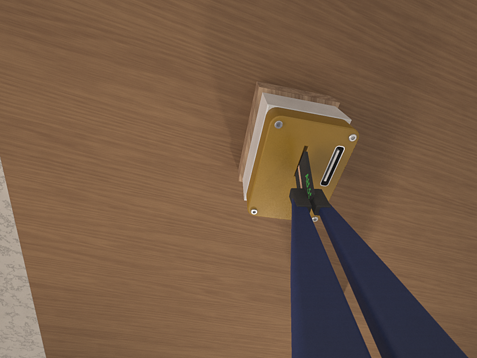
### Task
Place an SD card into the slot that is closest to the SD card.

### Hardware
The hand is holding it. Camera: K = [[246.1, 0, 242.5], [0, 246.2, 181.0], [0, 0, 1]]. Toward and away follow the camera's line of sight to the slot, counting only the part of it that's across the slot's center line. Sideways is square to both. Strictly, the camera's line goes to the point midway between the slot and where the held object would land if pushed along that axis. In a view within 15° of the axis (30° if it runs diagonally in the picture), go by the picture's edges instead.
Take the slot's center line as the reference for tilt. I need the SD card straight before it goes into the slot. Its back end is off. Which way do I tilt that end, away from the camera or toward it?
Toward the camera.
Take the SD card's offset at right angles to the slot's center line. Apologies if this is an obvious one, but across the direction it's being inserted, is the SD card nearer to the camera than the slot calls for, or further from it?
nearer
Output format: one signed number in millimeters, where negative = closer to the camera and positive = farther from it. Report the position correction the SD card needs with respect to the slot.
3.9
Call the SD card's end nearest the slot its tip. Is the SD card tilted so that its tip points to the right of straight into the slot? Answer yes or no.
yes
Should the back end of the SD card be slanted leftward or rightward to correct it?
It should be slanted rightward.
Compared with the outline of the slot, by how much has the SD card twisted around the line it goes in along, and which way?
Anticlockwise, 7°.
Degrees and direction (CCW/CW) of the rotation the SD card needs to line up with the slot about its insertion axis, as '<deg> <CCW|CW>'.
7 CW
